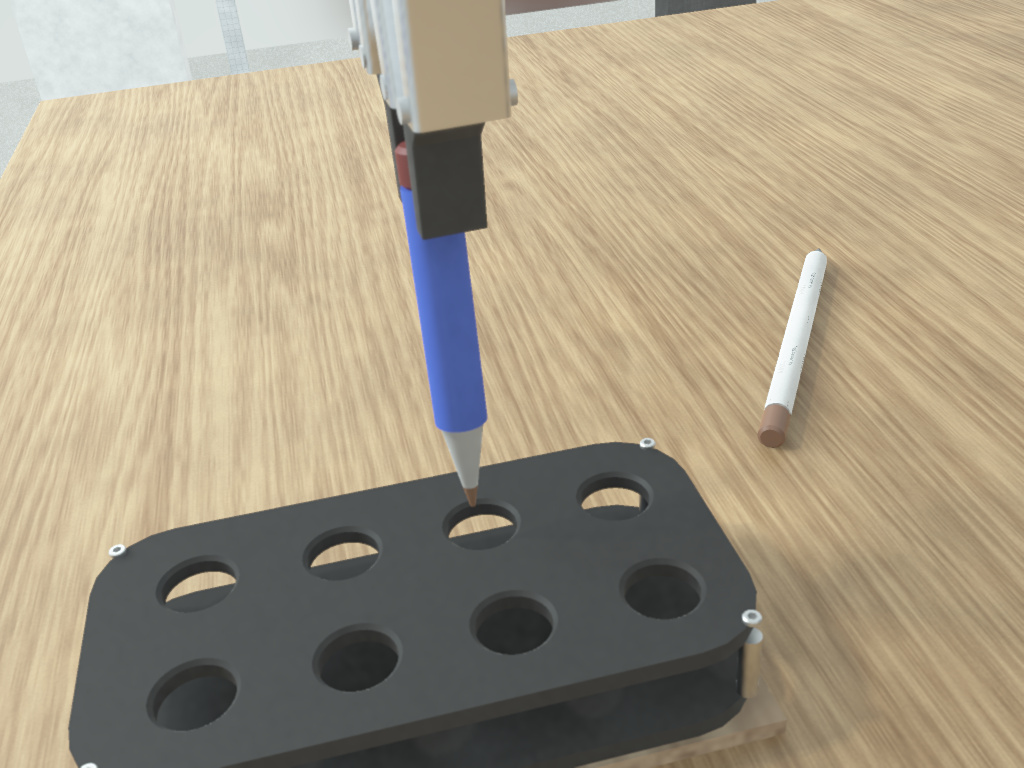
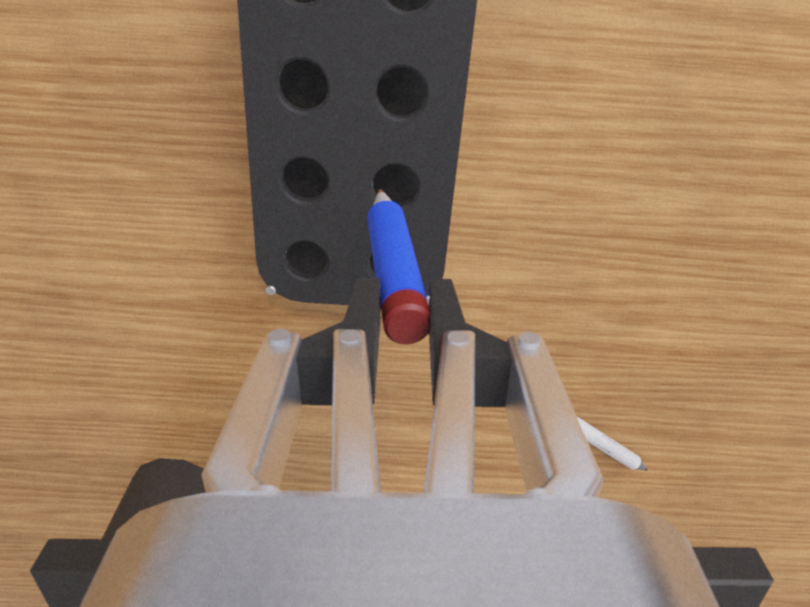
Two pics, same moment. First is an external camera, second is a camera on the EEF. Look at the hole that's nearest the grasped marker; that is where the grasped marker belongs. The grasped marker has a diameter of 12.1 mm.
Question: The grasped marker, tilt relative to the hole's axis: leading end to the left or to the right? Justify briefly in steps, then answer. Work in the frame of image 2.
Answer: Leading end at [380, 191]
50 mm back along its center line: [393, 255]
If it were straight, that would be at [373, 254]
The difference has a component of 20.7 px to the right
At about 3.42 px/mm, that's 20.7 / 3.42 = 6.1 mm
Its rear end leans asin(6.1 / 50) = 7° that way, so its leading end points to the left
So: Left

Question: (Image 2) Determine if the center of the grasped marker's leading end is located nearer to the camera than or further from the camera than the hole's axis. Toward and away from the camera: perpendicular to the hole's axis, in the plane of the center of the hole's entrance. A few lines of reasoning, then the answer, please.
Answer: Image 2: leading end at [380, 191], hole at [395, 187]
Image 1: leading end at [473, 505], hole at [481, 523]
Let g be the gap along the axis, d the offset away from image 2's camera, and s the offset to the right in image 2
s ≈ -5.4 mm
In image 2 it looks 1.7 mm out along the axis: 0.36 g + 0.93 d + 0.03 s = 1.7
In image 1 it looks 4.5 mm out along the axis: 0.76 g + 0.07 d + 0.64 s = 4.5
Solving: g = 10.7 mm, d = -2.1 mm
So: Nearer

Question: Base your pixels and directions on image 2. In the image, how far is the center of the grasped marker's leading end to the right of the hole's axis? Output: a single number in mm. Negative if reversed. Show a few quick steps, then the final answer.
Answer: Leading end at [380, 191], hole at [395, 187]
Gap along the axis ≈ 10.5 mm
Pushed straight in, it lands at [381, 180]
Its miss has a component of 14.2 px to the left
Scale that way ≈ 2.64 px/mm
Offset = 14.2 / 2.64 = 5.4 mm
So: -5.4

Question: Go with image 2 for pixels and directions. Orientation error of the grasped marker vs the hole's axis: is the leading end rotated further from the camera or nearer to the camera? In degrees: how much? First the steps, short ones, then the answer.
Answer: If it were straight, the grasped marker would be seen about 22° from end-on
It's seen about 22° from end-on
Its rear end leans 22 - 22 = 0°
So: 0°

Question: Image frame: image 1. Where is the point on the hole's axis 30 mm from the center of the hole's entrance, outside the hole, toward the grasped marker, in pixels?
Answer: [469, 424]

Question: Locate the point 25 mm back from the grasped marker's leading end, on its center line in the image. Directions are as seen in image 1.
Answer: [460, 412]

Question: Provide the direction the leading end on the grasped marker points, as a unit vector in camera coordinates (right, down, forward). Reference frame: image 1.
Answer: [0.10, 0.89, 0.44]

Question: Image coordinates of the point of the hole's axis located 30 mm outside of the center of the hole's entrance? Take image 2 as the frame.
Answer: [393, 219]

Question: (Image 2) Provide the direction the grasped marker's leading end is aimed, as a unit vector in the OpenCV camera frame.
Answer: [-0.11, -0.54, 0.84]

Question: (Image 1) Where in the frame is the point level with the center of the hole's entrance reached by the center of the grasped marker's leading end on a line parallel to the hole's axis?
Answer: [477, 538]

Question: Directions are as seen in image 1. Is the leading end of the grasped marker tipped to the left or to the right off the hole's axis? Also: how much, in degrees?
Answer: 1° right
